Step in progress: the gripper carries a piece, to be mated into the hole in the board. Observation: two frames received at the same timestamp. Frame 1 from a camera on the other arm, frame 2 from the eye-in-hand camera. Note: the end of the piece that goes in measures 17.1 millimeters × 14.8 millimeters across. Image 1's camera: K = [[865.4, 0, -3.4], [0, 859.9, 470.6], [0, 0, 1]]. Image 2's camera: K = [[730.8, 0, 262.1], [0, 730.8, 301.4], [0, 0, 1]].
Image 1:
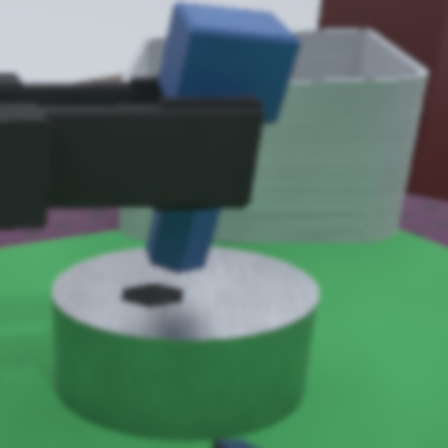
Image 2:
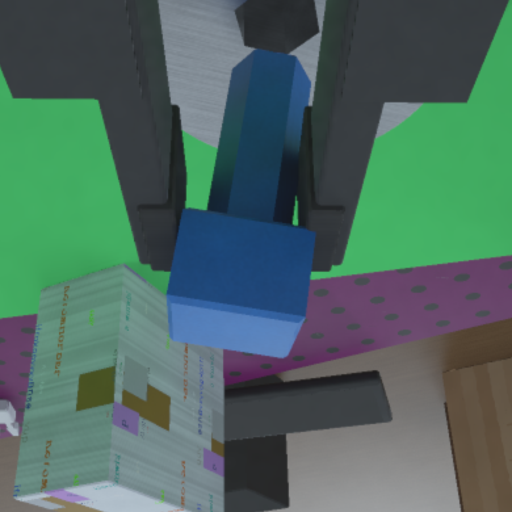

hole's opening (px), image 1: (152, 294)
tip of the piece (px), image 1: (173, 260)
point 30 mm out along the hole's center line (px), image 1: (156, 182)
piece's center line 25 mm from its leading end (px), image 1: (197, 168)
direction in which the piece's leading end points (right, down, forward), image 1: [-0.10, 0.75, 0.65]
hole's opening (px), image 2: (277, 21)
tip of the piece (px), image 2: (272, 72)
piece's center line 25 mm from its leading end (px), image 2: (256, 173)
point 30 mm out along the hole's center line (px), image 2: (283, 128)
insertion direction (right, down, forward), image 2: [-0.03, -0.87, 0.48]
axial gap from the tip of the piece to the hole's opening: 9.5 mm
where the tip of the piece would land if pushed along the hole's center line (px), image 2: (270, 40)
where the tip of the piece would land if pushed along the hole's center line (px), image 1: (172, 294)

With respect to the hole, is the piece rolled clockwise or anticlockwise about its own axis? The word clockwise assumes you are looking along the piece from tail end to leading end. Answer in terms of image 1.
anticlockwise

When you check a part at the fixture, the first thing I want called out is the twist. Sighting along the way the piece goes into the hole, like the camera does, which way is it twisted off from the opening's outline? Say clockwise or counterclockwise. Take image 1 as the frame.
counterclockwise

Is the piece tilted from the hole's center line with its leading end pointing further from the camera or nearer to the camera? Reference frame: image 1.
further

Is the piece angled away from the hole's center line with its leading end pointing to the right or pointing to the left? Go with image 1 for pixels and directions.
left

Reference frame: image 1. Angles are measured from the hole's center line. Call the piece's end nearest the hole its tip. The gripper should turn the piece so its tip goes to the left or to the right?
So the tip goes to the right.
